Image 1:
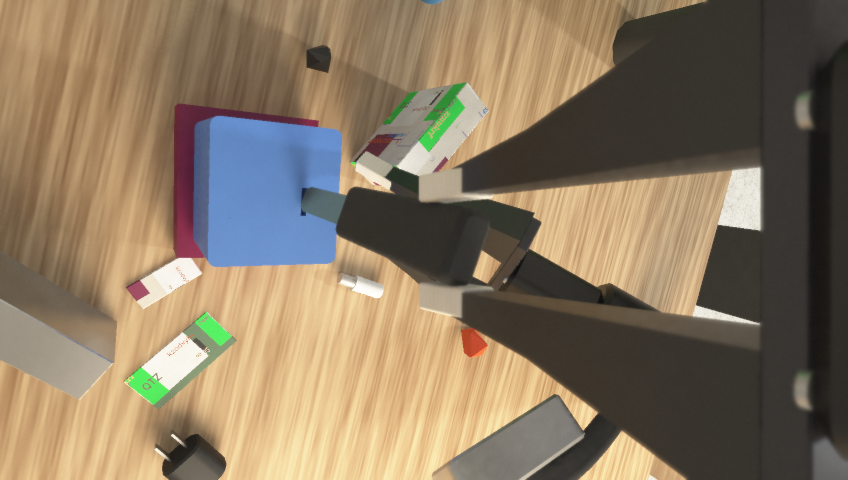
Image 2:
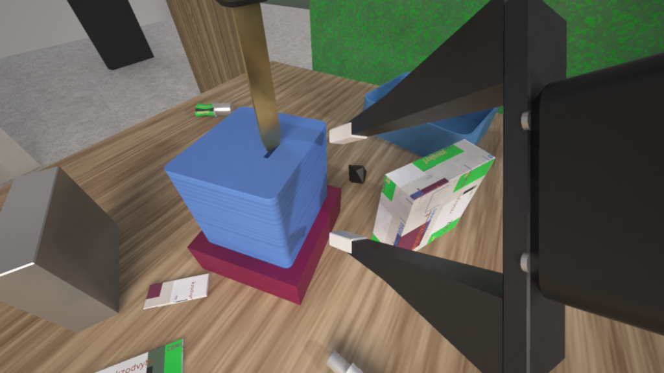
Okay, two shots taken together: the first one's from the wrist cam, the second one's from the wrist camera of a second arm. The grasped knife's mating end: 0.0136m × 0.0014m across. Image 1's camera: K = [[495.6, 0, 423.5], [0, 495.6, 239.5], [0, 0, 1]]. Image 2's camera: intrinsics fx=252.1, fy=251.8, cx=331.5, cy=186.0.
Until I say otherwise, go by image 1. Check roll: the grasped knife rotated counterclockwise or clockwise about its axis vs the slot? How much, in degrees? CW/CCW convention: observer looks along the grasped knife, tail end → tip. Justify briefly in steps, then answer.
Across its tip, its midline runs from (300, 206) to (306, 189)
Matched to the slot, that would run from (303, 206) to (304, 189)
So it's rolled about 17° clockwise
=> clockwise, 17 degrees
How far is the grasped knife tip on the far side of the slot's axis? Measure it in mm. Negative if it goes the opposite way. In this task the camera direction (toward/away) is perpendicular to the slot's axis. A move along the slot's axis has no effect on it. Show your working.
Image 1: tip at (303, 198), slot at (303, 201)
Image 2: tip at (273, 147), slot at (272, 150)
Let g be the gap along the axis, d the offset away from image 1's camera, and s the offset downward in image 1
s ≈ -2.0 mm
In image 1 it looks -0.7 mm out along the axis: 0.3 g + 0.95 d + 0.01 s = -0.7
In image 2 it looks 1.2 mm out along the axis: 0.81 g - 0.45 d - 0.37 s = 1.2
Solving: g = 0.1 mm, d = -0.8 mm
=> -0.8
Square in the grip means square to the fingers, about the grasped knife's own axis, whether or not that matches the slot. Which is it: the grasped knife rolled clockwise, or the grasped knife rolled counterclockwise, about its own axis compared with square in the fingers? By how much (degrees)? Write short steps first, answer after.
Across its tip, its midline runs from (300, 206) to (306, 189)
Square in the fingers, that would run from (303, 206) to (304, 189)
So it's rolled about 17° clockwise
=> clockwise, 17 degrees
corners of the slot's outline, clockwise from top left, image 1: (301, 187), (307, 188), (306, 215), (300, 215)
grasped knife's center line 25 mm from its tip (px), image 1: (318, 202)
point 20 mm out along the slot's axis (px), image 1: (315, 205)
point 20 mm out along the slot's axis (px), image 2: (265, 119)
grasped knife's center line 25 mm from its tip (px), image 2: (265, 108)
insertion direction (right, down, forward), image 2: [-0.01, 0.71, 0.71]
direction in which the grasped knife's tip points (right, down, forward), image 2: [-0.01, 0.71, 0.71]
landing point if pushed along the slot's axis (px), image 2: (273, 148)
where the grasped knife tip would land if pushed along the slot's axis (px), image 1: (303, 198)
